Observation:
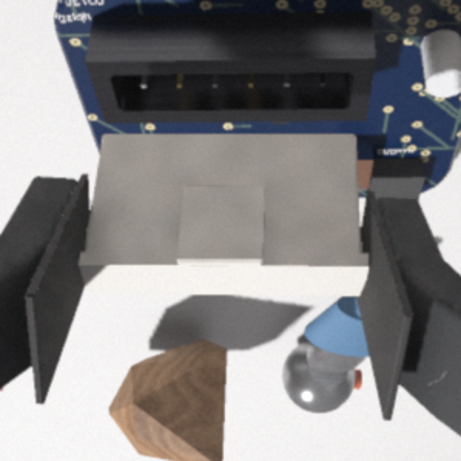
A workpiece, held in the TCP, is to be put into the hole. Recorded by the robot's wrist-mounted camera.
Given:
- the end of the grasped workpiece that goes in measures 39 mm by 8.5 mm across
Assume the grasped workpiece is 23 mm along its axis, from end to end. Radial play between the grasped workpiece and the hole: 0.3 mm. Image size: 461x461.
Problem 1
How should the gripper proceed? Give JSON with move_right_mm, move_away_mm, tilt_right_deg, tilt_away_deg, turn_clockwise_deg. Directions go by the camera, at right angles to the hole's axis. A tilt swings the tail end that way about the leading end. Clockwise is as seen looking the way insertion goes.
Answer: {"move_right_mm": 0.0, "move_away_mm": 0.3, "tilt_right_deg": 1, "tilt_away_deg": 0, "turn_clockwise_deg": 0}
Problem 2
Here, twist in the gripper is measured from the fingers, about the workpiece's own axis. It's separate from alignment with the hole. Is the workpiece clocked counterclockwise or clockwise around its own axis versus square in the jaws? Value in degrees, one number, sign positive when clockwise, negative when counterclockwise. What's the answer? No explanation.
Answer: -6
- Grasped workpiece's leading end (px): (230, 149)
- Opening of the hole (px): (232, 92)
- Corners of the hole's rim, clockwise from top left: (108, 75), (354, 72), (350, 109), (119, 111)
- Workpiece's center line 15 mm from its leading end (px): (225, 231)
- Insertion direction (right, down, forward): [0.01, -0.86, 0.51]
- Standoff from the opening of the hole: 12.0 mm
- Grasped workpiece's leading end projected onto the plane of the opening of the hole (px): (232, 91)
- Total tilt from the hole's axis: 1°
